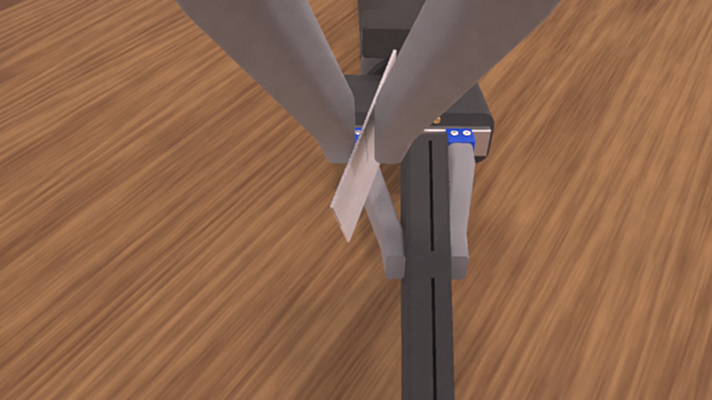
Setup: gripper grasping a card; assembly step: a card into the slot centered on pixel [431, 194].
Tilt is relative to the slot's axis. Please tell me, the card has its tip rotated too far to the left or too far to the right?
Too far to the right.
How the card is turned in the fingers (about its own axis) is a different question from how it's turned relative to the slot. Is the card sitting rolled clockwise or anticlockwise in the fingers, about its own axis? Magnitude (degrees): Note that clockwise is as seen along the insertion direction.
20.4° clockwise
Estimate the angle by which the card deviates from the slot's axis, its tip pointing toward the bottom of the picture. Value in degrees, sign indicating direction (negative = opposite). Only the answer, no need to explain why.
-0.7
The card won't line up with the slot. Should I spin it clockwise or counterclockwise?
Spin it 20.4° counterclockwise.
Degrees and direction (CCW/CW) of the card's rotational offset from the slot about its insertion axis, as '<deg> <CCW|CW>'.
20.4 CW
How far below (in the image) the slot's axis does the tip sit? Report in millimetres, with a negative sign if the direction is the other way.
-2
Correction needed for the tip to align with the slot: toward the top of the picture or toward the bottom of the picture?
down
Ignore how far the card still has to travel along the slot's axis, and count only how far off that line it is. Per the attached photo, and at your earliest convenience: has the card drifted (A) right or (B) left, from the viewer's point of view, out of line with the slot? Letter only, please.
B
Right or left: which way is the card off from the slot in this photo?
It's off to the left.
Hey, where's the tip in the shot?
[368, 189]
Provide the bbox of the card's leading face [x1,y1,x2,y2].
[348, 141, 388, 239]
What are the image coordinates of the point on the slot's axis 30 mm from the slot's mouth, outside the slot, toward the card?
[441, 178]
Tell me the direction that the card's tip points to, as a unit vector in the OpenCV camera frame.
[0.04, 0.20, 0.98]
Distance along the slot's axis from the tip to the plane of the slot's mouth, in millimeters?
4 mm
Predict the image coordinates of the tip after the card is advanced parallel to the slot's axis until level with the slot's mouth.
[368, 191]
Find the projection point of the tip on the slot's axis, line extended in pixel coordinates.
[432, 192]
